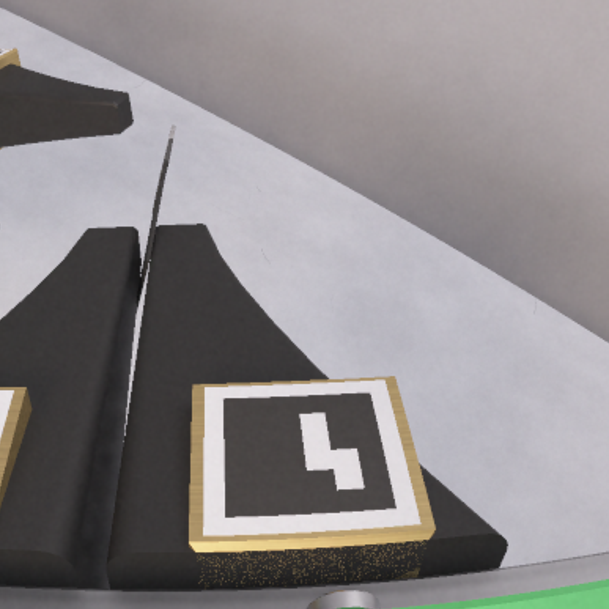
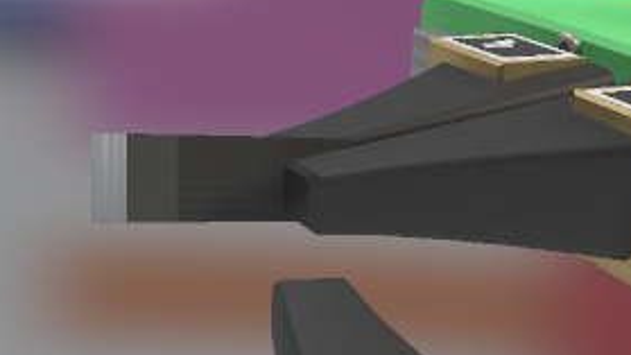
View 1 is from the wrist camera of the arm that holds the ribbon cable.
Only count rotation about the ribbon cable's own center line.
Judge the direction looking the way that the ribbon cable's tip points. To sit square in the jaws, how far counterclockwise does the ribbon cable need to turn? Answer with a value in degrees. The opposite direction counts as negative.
16

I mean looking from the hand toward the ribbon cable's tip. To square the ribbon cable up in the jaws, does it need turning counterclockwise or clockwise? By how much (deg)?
counterclockwise, 16°
